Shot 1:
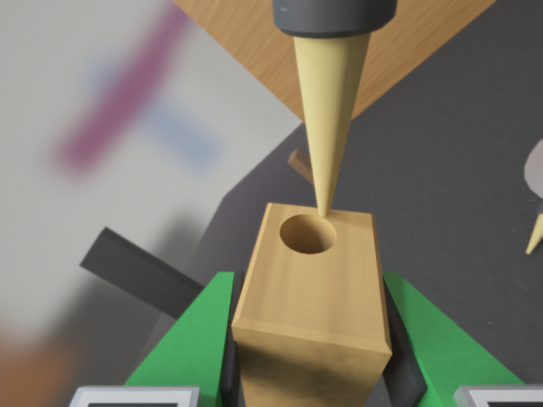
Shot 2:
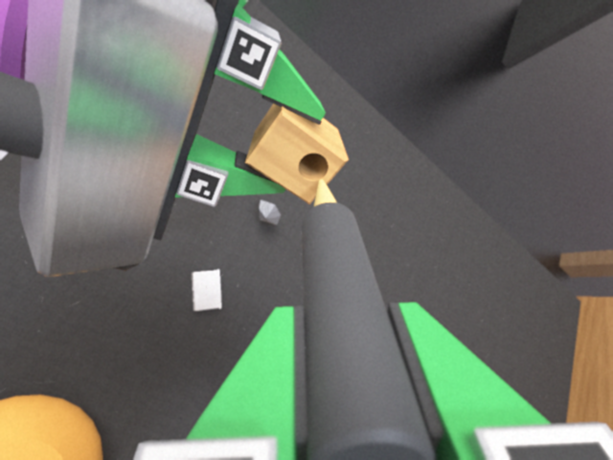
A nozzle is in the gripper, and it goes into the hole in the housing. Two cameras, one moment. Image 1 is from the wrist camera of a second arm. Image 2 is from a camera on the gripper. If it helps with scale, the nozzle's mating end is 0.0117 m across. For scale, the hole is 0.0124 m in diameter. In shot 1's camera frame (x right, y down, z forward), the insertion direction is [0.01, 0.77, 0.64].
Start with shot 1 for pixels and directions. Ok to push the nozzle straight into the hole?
Not yet. Tilt the nozzle's tail end 4° right and 4° farther from the camera, pivoting on its tip. Move the nozzle 3 mm left and 7 mm closer to the camera. Then slide it straight in.
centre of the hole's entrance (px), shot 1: (307, 232)
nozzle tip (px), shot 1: (324, 213)
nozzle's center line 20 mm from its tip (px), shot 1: (327, 138)
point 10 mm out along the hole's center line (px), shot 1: (311, 196)
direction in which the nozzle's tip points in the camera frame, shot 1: [0.09, 0.73, 0.67]
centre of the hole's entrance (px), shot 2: (313, 167)
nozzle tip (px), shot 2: (321, 182)
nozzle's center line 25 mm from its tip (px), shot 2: (325, 207)
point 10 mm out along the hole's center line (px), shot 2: (314, 177)
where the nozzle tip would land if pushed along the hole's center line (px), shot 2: (321, 181)
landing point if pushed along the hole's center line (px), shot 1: (323, 214)
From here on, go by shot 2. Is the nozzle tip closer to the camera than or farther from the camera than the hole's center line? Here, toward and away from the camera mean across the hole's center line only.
farther
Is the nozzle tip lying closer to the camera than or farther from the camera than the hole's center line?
farther
